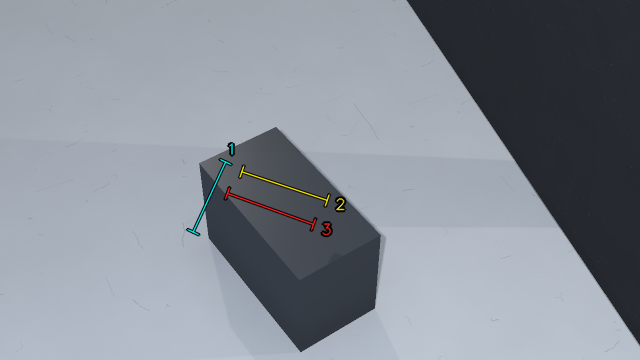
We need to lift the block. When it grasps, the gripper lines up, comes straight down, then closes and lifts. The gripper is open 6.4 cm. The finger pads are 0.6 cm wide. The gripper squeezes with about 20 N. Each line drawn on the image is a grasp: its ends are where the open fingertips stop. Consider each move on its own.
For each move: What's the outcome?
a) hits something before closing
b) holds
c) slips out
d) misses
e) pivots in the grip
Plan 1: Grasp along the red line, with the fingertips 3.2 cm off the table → a
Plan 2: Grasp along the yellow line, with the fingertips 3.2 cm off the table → c
